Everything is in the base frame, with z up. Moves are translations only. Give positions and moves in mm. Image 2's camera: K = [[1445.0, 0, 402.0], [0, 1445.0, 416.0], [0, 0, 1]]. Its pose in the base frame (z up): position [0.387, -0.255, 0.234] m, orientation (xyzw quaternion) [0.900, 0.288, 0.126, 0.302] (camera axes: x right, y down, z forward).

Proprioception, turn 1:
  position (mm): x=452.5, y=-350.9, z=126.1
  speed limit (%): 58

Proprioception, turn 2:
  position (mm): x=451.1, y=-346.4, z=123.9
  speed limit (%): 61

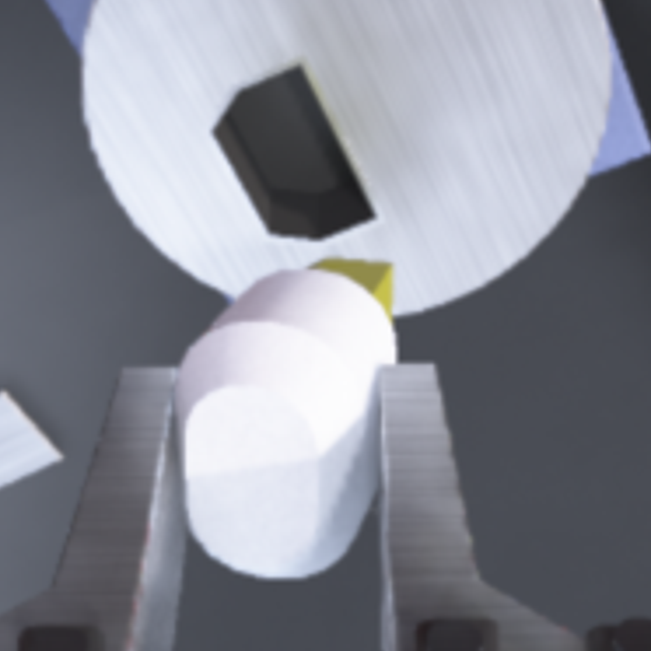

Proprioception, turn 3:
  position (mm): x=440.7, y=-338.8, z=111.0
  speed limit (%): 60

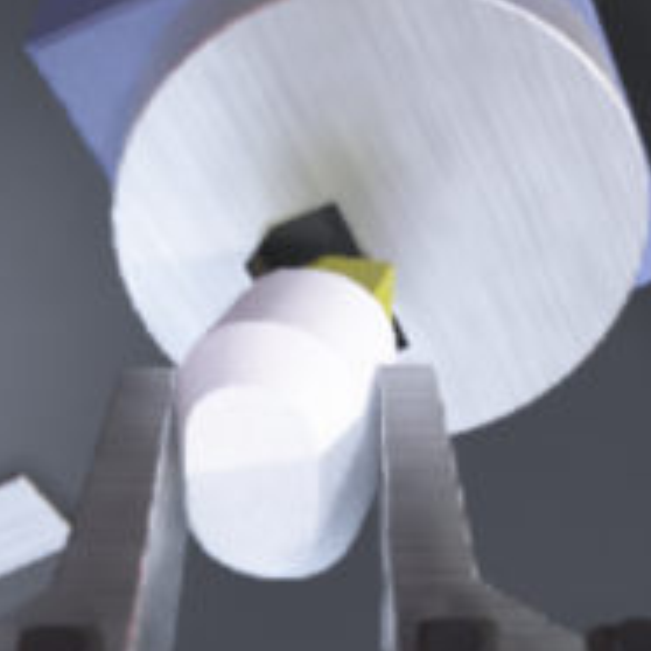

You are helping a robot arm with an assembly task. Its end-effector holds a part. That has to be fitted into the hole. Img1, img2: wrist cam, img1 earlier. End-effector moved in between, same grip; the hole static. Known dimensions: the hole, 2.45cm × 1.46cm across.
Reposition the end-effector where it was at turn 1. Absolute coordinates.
x=452.5, y=-350.9, z=126.1
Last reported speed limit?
60%
